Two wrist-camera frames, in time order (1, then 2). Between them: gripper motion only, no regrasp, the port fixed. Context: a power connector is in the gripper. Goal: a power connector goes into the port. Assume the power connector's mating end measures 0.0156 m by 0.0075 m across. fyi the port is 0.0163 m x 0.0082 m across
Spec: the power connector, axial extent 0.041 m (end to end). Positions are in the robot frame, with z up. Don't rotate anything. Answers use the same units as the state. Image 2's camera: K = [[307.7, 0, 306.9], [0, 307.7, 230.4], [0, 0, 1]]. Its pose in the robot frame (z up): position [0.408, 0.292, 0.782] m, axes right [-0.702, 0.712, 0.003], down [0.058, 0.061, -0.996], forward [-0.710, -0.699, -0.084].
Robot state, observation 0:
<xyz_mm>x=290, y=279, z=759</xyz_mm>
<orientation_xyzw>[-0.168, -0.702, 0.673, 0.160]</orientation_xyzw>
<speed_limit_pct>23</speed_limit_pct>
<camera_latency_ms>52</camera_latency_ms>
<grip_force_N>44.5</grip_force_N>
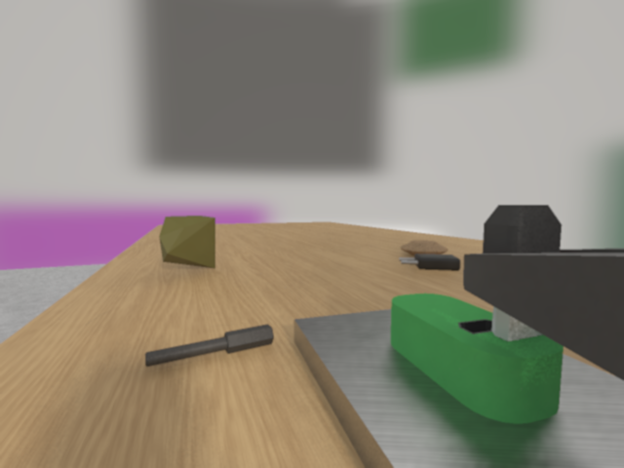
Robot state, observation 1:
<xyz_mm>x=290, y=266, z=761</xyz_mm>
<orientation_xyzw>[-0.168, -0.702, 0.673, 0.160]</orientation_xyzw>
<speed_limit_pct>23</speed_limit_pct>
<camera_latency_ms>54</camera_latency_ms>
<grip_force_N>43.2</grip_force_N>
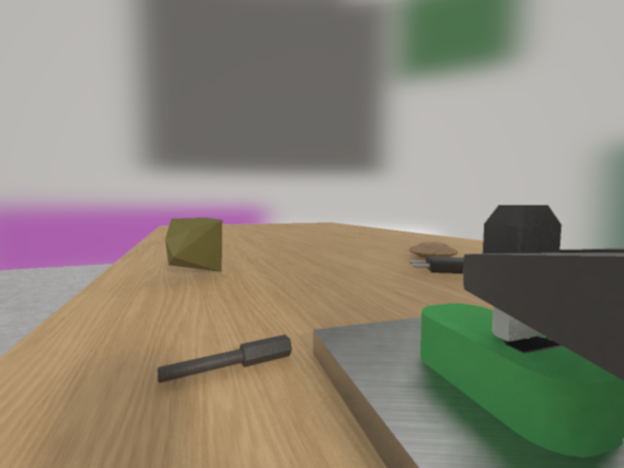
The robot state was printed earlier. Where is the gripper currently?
x=290, y=266, z=761

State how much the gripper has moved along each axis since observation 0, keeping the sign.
x=0, y=-13, z=2

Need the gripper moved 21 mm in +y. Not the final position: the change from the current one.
x=0, y=21, z=0
